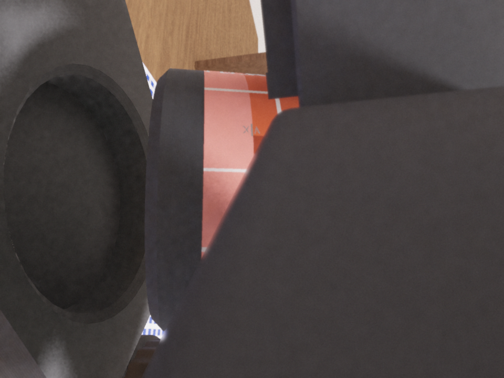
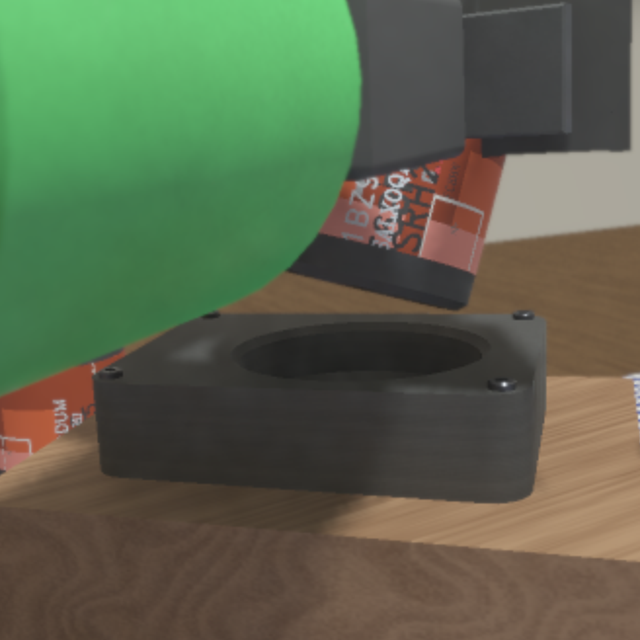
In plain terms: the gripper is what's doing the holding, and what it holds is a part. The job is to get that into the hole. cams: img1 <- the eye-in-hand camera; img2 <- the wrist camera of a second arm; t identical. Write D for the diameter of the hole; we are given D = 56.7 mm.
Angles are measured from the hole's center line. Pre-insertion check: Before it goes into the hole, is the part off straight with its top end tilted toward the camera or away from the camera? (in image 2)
Its top end is tilted 11° away from the camera.

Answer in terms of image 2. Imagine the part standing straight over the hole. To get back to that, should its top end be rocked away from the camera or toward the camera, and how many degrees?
Toward the camera, 11 degrees.

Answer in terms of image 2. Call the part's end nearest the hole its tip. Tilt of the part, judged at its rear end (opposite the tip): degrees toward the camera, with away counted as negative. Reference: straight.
-11°

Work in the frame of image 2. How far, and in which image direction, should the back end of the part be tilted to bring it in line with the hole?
16° to the left

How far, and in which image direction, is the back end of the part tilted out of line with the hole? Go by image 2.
16° to the right

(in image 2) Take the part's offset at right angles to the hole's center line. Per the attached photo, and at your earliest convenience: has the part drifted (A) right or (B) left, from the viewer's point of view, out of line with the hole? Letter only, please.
B

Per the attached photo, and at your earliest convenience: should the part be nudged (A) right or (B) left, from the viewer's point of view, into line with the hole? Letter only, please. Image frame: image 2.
A

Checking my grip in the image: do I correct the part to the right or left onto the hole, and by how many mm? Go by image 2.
Right, 2 mm

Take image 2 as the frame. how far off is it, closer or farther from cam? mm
closer, 6 mm

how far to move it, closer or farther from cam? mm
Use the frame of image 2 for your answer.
farther, 6 mm
